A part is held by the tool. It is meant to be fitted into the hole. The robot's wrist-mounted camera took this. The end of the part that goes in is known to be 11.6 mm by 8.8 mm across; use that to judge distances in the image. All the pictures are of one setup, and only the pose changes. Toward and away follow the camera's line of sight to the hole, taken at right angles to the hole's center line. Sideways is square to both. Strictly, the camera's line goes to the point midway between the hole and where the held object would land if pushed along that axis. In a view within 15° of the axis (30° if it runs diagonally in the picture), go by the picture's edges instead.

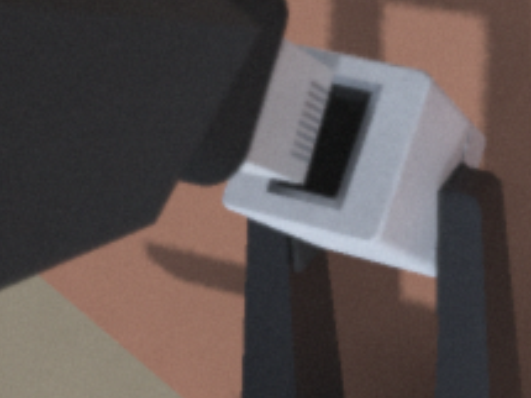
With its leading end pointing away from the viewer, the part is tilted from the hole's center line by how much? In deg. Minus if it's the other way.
0

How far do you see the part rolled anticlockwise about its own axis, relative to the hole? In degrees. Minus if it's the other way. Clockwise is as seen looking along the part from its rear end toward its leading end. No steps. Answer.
2

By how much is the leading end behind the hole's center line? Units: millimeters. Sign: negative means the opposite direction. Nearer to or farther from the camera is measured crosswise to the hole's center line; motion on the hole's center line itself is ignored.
2

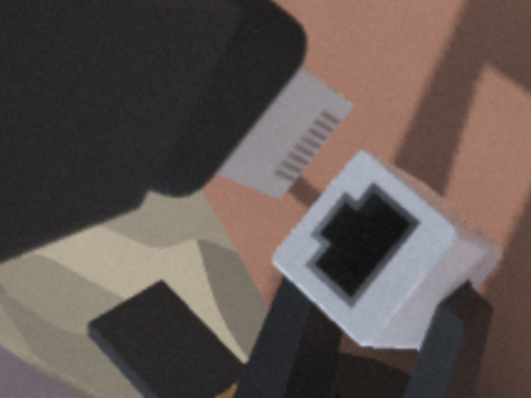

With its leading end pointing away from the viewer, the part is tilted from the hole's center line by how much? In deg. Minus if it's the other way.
-3

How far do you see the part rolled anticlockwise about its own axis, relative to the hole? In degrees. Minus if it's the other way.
1

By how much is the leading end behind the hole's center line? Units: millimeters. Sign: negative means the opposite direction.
-1

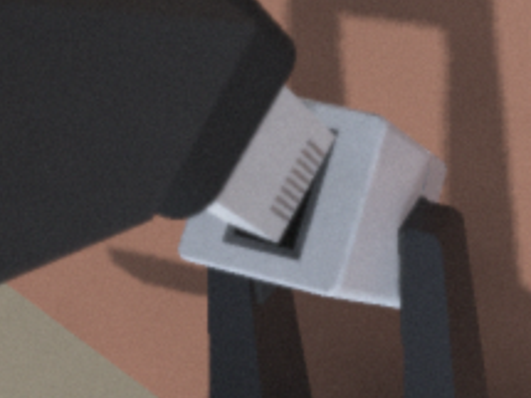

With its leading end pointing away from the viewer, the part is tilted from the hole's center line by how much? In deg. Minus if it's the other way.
-7

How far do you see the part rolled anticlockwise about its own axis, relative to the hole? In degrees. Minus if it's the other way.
-8

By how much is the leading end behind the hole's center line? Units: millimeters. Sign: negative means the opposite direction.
-2

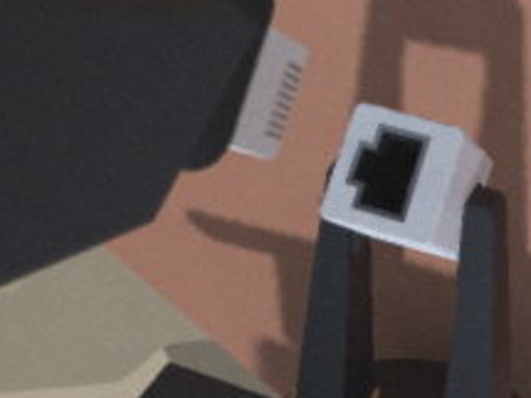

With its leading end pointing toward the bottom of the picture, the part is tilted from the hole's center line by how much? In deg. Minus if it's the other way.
-3

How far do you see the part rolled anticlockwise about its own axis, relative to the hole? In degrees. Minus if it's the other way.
1

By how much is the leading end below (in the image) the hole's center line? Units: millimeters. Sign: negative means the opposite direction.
2

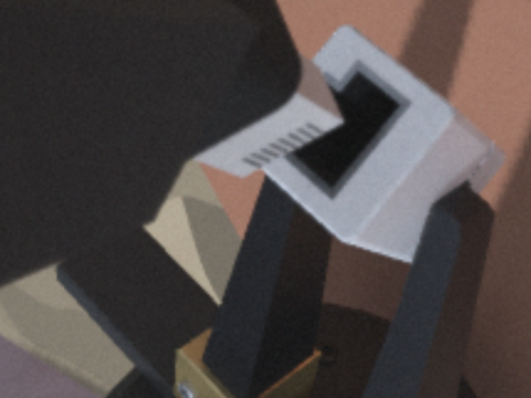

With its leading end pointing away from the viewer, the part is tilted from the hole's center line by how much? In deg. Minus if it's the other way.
0

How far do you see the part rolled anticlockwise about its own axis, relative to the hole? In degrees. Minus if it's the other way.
-24

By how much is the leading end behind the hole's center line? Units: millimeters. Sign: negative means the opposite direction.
1

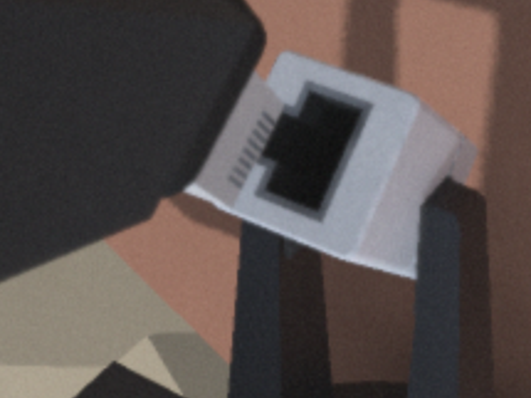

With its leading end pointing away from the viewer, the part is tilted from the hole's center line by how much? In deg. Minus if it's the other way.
6

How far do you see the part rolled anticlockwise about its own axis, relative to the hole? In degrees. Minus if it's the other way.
2

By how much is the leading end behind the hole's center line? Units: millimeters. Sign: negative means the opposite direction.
4

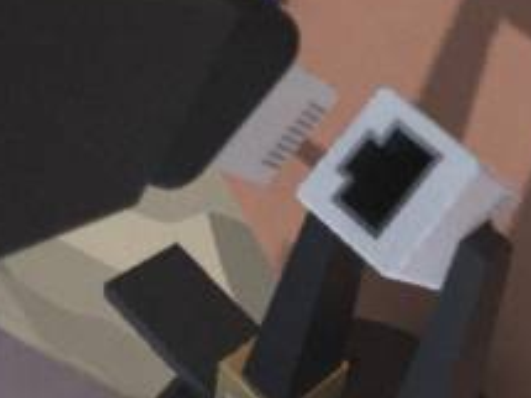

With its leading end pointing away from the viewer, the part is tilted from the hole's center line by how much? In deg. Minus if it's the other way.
0

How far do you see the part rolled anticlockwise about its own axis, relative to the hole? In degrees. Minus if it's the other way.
0

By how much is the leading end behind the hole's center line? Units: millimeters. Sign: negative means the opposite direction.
0

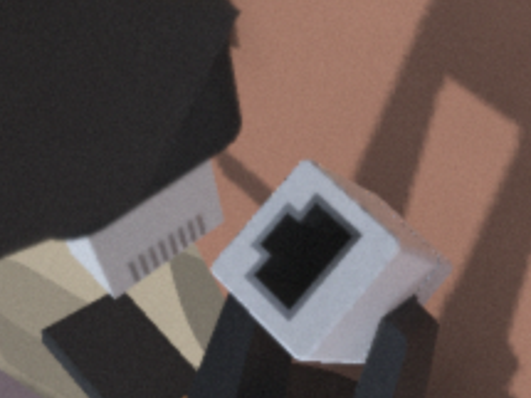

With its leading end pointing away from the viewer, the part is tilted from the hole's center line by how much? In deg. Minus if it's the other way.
13

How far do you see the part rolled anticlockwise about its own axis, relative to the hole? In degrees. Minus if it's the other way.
1

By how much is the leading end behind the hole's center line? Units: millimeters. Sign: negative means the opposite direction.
0
